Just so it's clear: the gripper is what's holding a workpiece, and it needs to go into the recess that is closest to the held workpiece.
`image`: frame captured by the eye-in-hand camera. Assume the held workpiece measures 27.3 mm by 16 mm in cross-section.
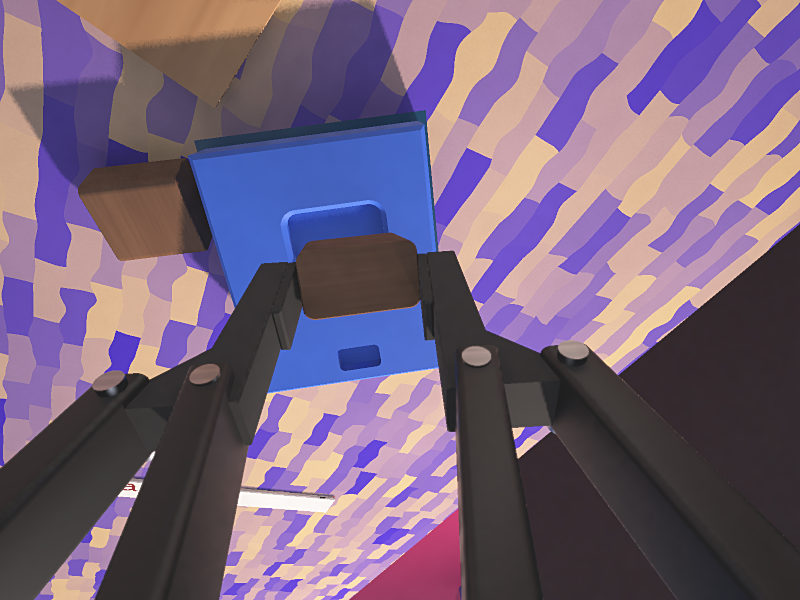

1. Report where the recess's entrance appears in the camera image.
(337, 238)
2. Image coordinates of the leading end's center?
(354, 264)
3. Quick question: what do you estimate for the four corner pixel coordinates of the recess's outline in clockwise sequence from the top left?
(283, 216), (379, 203), (387, 258), (296, 271)
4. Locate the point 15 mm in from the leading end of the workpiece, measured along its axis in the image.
(357, 271)
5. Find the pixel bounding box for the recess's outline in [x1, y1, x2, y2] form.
[283, 203, 387, 271]
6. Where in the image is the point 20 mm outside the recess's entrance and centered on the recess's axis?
(333, 260)
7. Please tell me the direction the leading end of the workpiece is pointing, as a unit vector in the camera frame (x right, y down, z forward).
[-0.16, -0.20, 0.97]
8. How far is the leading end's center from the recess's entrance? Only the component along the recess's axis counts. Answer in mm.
13.4 mm
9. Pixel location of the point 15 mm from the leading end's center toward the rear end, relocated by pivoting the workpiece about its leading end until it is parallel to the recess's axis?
(353, 284)
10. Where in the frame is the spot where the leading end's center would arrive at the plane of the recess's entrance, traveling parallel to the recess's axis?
(354, 249)
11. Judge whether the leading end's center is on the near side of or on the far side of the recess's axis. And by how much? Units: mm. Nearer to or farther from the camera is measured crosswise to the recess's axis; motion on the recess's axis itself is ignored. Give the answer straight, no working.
3.0 mm to the far side
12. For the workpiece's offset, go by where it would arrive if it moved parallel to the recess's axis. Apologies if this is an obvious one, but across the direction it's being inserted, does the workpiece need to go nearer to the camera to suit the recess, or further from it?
nearer
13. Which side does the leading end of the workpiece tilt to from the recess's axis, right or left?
Left
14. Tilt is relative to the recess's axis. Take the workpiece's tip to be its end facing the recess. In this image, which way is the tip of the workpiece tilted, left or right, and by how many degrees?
Left, 2 degrees
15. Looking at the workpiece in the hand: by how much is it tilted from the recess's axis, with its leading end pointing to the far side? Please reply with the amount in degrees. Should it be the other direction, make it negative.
+13
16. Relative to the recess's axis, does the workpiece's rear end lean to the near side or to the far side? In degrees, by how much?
13° to the near side
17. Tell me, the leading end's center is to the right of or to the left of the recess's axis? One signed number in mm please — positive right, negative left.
+5.8
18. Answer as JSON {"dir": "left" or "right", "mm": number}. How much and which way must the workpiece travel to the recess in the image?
{"dir": "left", "mm": 5.8}
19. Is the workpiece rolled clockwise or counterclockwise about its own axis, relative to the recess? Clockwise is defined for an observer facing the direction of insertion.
Clockwise
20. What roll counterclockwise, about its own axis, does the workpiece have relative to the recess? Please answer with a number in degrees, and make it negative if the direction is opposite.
-3
